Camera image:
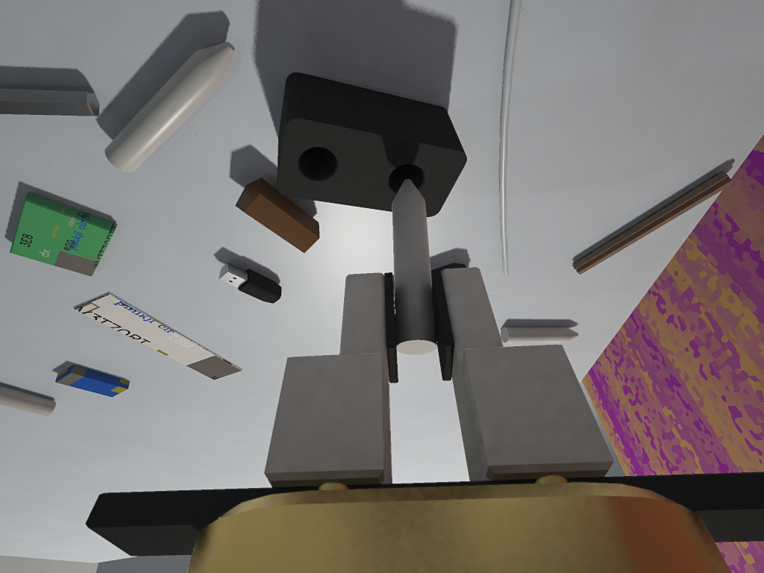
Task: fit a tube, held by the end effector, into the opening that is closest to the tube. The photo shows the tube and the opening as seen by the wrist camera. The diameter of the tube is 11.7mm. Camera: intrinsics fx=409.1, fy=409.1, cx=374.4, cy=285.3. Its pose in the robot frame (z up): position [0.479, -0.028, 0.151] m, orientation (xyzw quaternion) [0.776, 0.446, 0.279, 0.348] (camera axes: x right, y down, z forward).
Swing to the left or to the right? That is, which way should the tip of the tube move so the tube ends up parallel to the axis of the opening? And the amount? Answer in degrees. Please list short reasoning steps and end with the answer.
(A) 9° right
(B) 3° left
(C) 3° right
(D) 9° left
Tip at (407, 181)
50 mm back along its center line: (414, 303)
If it were straight, that would be at (436, 290)
The difference has a component of 25.8 px to the left
At about 3.37 px/mm, that's 25.8 / 3.37 = 7.7 mm
Its tail end leans asin(7.7 / 50) = 9° that way, so its tip points to the right
Answer: D

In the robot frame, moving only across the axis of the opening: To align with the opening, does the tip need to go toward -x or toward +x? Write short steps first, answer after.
Move to the right ≈ -0.2 mm, along [0.19, 0.98, 0.00]
Move away from the viewer ≈ 1.0 mm, along [0.98, -0.19, 0.00]
x: -0.2 × 0.19 + 1.0 × 0.98 = 0.9 mm
Answer: +x

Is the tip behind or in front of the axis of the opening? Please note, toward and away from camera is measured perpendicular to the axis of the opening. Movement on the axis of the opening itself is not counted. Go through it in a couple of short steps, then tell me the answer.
Tip at (407, 181), opening at (406, 179)
Gap along the axis ≈ 2.5 mm
Pushed straight in, it lands at (406, 177)
Its miss has a component of 2.1 px toward the viewer
Scale that way ≈ 2.14 px/mm
Offset = 2.1 / 2.14 = 1.0 mm
Answer: in front

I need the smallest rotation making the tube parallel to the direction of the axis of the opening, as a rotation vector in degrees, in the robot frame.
[-10, -4, 0]

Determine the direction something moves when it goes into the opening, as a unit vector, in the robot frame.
[0.00, 0.00, -1.00]
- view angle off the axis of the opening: 40°
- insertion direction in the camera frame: [-0.12, -0.79, 0.60]
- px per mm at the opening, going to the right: 2.7
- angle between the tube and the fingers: 19°
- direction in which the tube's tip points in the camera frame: [0.00, -0.87, 0.50]
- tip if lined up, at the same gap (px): (407, 184)
